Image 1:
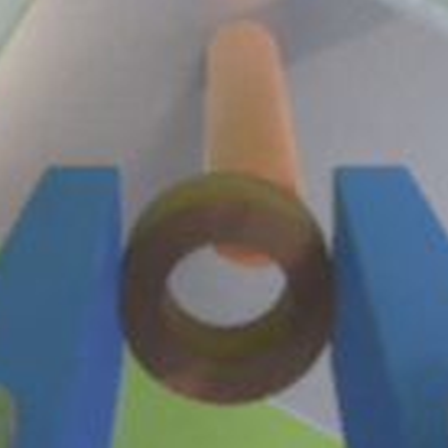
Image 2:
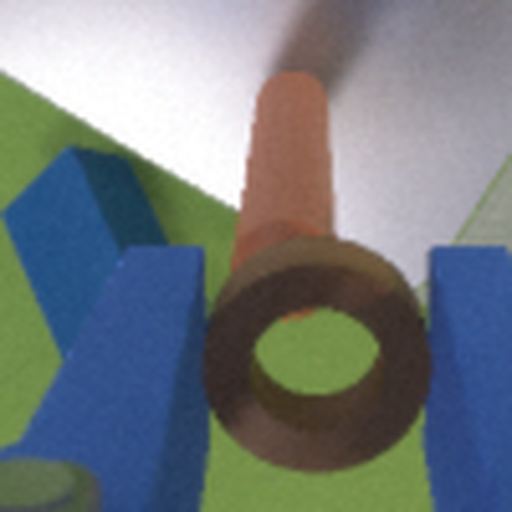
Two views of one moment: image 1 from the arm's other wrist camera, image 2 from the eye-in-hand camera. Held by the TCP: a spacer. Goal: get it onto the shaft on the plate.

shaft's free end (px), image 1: [255, 227]
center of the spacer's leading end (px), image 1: [226, 268]
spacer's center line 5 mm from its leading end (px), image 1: [226, 296]
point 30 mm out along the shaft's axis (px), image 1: [268, 405]
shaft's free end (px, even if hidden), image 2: [284, 278]
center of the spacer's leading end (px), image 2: [316, 337]
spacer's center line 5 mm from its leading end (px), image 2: [316, 364]
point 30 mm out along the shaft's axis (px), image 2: [276, 448]
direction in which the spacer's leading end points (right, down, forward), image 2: [0.00, -0.19, 0.98]
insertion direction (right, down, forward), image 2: [0.00, -0.19, 0.98]
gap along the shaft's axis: 10 mm
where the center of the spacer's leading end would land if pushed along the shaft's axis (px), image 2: [315, 287]
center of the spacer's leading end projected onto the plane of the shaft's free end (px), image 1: [225, 219]

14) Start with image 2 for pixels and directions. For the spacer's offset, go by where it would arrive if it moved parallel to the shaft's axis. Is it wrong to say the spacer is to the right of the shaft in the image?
No

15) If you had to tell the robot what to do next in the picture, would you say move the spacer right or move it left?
I'd say move it left.

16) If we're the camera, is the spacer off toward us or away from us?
away from us
